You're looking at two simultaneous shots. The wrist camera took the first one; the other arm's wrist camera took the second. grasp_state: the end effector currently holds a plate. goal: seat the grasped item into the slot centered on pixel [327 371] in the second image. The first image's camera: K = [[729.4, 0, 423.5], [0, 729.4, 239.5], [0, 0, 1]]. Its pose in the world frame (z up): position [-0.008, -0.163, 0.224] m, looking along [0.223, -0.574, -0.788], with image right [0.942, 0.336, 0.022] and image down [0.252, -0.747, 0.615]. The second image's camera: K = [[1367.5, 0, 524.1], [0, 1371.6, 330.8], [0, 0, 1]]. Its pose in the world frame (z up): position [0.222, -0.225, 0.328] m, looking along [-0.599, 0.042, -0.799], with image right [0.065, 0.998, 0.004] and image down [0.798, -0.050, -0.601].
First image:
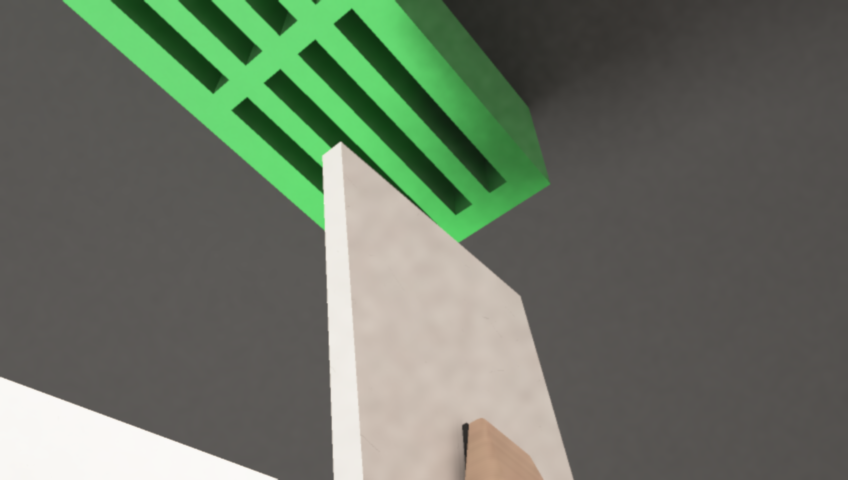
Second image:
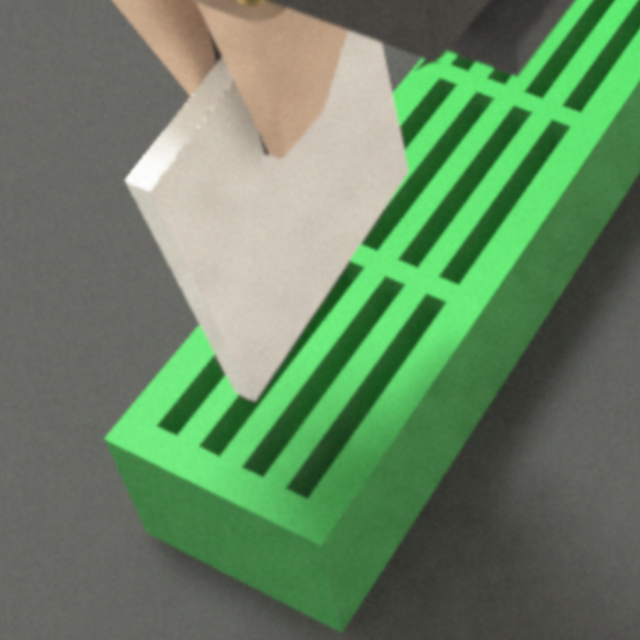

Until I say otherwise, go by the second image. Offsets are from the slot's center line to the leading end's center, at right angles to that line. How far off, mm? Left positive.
-3.5 mm

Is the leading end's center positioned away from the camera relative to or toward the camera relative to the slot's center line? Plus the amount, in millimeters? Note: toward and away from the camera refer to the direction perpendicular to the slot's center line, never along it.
9.4 mm toward

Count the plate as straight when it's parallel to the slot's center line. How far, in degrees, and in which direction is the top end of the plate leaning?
5° to the left

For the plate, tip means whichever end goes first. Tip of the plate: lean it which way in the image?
Left

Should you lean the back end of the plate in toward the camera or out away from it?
away

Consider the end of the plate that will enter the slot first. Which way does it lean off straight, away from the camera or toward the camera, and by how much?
Away from the camera, 7°
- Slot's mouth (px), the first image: (391, 134)
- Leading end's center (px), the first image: (432, 233)
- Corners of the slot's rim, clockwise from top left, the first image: (297, 54), (315, 39), (472, 204), (455, 215)
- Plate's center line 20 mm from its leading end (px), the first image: (445, 300)
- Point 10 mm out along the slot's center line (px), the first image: (390, 153)
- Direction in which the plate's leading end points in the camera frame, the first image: [-0.12, -0.69, 0.71]
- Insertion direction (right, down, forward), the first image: [-0.02, -0.62, 0.79]
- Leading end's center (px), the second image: (325, 277)
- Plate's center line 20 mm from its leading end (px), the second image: (308, 227)
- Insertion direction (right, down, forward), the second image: [0.00, 0.60, 0.80]
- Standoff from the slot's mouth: 47.3 mm
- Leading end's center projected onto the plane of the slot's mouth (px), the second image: (347, 398)
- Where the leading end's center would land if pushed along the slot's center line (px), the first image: (427, 128)
